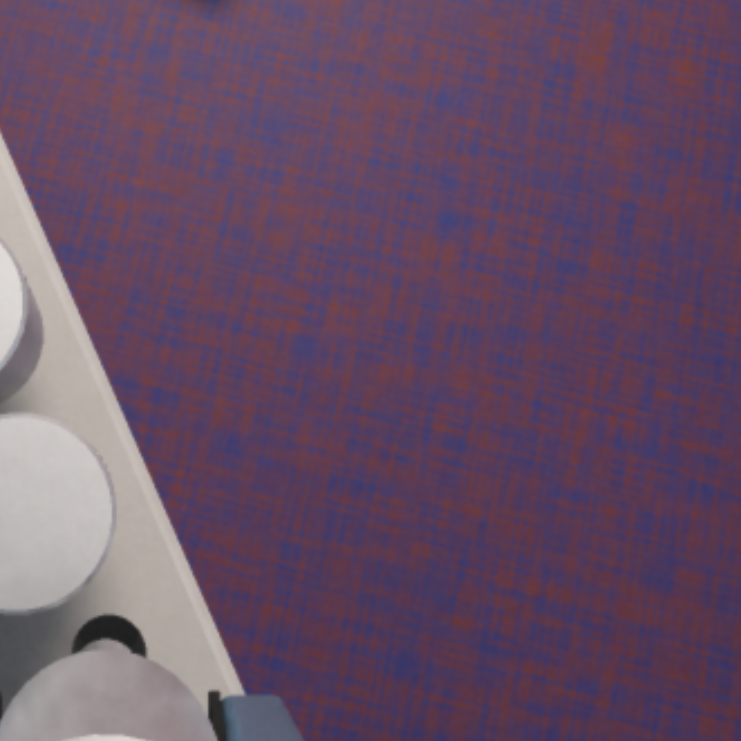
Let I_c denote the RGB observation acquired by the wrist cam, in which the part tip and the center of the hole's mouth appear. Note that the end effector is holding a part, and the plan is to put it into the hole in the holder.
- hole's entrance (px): [109, 654]
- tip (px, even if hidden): [105, 672]
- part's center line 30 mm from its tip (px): [105, 730]
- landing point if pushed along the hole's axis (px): [105, 653]
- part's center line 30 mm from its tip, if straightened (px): [105, 731]

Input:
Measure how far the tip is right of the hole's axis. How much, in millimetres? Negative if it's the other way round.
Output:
-0.5
